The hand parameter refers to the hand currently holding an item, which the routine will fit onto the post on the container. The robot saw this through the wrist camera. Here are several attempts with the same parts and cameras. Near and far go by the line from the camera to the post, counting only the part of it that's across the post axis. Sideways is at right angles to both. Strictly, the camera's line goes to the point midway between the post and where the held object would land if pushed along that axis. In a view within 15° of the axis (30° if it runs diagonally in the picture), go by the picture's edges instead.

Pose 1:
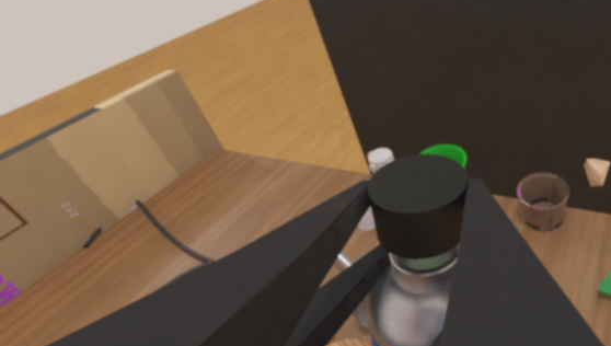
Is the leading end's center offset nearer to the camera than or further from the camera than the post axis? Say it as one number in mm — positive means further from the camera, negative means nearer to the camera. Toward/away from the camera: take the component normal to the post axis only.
0.0
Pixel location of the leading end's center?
x=423, y=224

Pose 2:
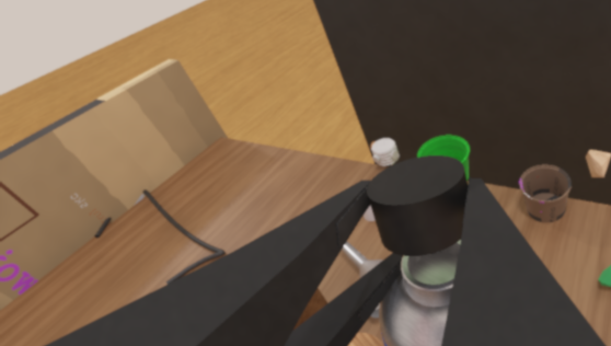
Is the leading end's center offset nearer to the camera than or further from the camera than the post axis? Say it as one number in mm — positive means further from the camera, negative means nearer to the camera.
-1.9
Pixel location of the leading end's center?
x=427, y=225

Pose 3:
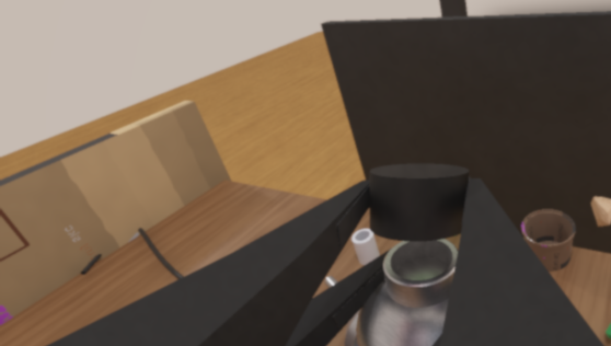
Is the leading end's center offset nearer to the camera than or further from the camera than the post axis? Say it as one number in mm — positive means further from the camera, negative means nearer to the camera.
-2.0
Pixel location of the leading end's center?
x=419, y=226

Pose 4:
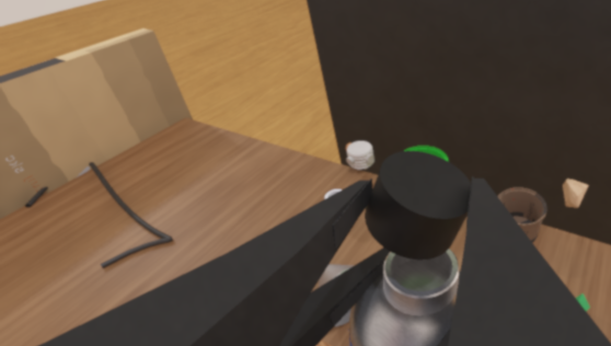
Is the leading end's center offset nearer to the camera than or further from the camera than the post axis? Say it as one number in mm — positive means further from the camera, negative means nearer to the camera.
6.1
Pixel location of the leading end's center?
x=411, y=222

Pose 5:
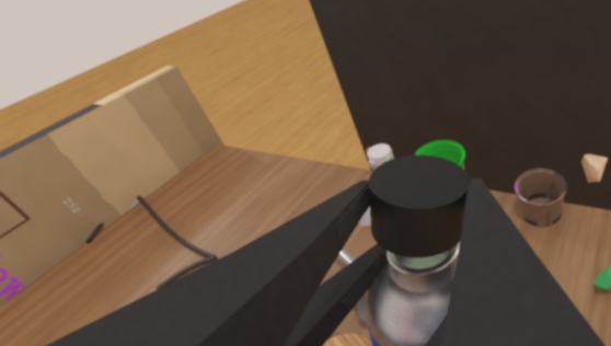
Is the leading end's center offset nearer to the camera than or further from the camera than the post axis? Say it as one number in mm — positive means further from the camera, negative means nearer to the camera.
-3.2
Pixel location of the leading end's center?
x=419, y=225

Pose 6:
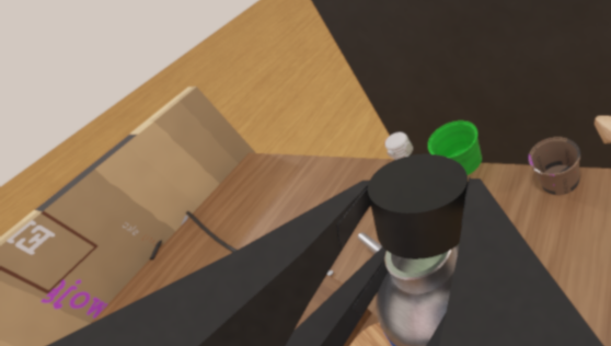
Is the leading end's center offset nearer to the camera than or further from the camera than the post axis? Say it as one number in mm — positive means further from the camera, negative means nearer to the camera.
-8.6
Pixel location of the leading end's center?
x=423, y=224

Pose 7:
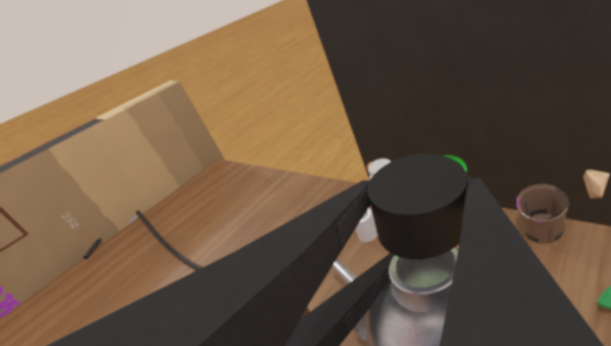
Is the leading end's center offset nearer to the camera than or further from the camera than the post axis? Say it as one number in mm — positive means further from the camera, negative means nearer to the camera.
1.7
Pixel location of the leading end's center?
x=424, y=224

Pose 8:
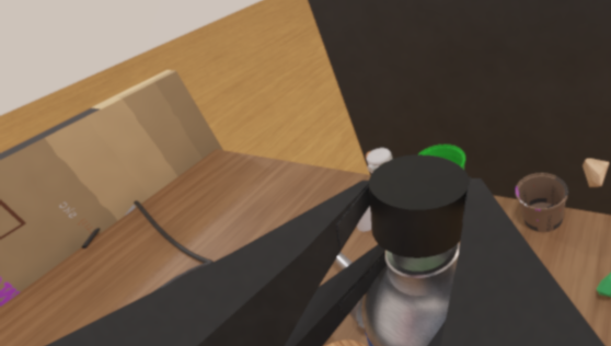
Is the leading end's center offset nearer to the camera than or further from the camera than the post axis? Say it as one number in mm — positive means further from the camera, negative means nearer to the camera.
0.1
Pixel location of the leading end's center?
x=419, y=224
